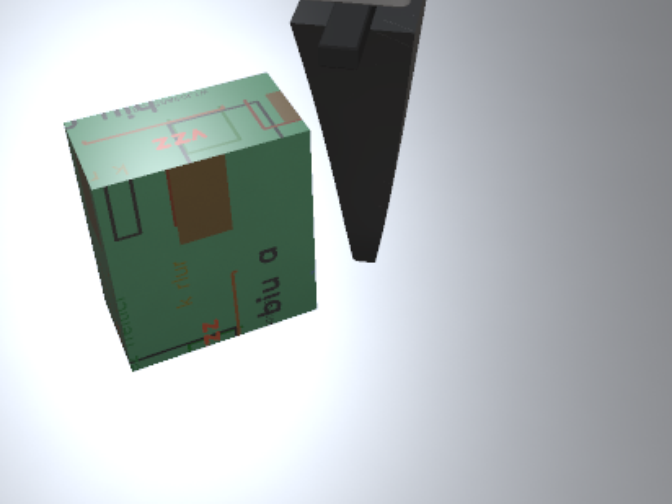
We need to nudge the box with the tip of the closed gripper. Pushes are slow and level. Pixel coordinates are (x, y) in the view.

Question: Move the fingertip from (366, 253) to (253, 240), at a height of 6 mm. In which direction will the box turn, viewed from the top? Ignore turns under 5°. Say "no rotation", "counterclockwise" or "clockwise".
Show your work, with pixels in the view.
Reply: In the view, it goes mostly left.
The center of mass is at (199, 222). Projected to the push's height, it's at (208, 291).
The push's line passes above the center of mass.
Pushing left, above the center of mass, turns it counterclockwise.
Answer: counterclockwise
